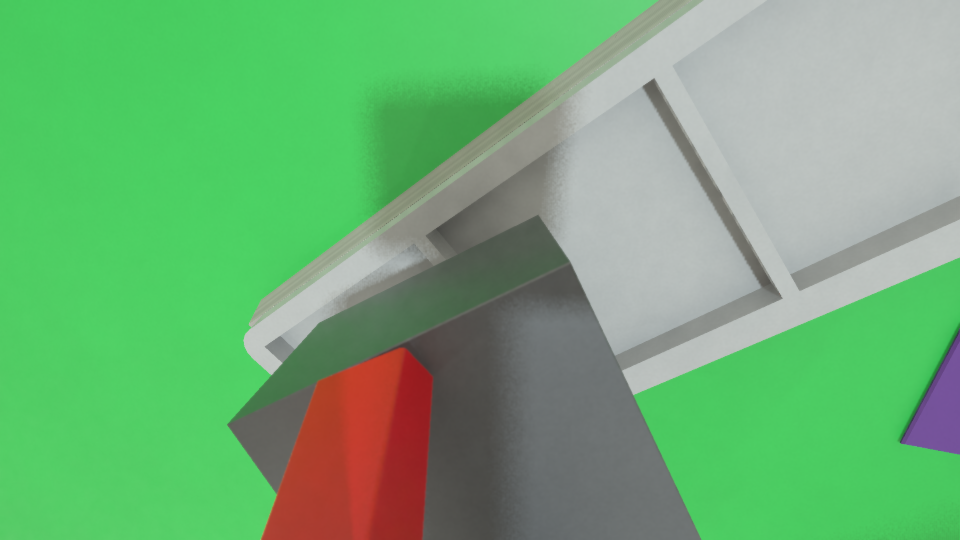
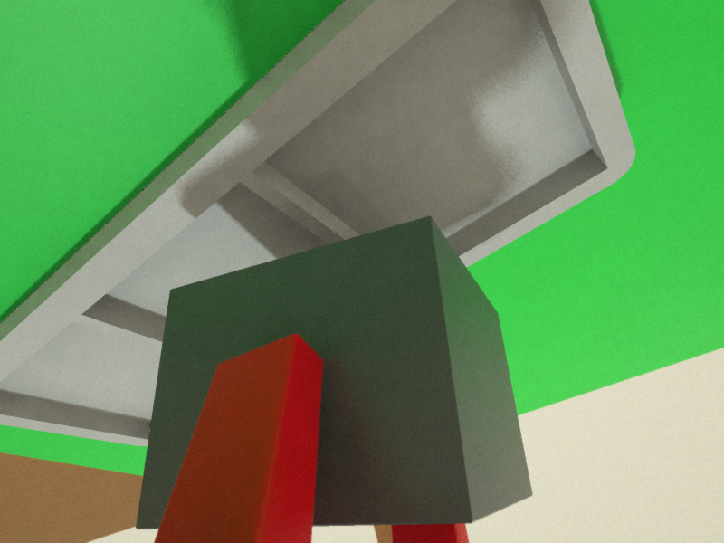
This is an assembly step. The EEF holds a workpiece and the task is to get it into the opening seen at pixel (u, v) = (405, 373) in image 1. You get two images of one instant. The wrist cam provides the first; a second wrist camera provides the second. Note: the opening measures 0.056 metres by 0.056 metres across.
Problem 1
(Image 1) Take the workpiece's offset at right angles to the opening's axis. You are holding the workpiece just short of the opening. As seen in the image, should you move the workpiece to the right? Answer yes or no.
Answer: No
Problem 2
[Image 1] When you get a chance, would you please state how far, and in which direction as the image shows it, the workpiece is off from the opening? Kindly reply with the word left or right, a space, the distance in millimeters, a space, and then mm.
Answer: right 17.0 mm
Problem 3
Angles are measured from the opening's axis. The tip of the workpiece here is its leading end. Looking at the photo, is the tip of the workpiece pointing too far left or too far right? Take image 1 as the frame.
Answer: It's pointing too far left.
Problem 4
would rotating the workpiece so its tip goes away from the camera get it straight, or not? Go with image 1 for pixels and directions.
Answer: no
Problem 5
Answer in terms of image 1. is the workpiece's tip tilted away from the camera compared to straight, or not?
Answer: yes
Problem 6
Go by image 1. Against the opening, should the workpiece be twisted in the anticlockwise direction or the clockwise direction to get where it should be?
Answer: anticlockwise
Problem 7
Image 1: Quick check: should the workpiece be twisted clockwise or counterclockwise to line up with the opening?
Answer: counterclockwise
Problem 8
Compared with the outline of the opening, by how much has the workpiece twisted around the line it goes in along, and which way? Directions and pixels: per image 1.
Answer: Clockwise, 10°.
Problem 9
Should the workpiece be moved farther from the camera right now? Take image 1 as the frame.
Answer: Yes
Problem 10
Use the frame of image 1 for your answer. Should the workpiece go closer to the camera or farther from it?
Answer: Farther
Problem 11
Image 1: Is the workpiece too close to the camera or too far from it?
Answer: Too close
